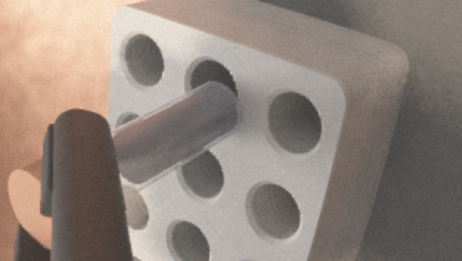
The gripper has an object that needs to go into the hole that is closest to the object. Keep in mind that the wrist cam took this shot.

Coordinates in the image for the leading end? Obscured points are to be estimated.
(220, 107)
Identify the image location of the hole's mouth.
(210, 90)
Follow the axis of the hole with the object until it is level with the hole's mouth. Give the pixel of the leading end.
(222, 107)
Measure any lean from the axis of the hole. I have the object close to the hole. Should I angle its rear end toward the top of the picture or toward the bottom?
Top
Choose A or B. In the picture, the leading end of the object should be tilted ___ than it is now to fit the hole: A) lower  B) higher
A
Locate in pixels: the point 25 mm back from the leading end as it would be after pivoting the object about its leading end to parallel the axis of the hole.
(176, 126)
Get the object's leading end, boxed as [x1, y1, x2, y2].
[201, 83, 241, 132]
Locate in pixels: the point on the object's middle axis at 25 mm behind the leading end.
(176, 133)
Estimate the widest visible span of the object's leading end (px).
52
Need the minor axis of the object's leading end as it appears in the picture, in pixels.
36
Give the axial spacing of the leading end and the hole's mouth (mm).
1.0
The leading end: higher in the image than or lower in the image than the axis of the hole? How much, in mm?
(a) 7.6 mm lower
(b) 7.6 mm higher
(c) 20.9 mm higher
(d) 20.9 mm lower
a
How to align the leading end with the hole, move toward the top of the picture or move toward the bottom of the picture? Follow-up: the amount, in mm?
7.6 mm up
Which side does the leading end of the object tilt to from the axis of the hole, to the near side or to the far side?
Near side
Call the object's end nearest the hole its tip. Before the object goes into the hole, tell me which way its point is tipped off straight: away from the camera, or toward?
Toward
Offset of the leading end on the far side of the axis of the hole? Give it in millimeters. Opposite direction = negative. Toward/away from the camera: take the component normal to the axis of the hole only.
-2.5
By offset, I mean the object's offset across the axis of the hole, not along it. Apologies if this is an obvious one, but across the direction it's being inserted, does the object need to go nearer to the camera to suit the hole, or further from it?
further
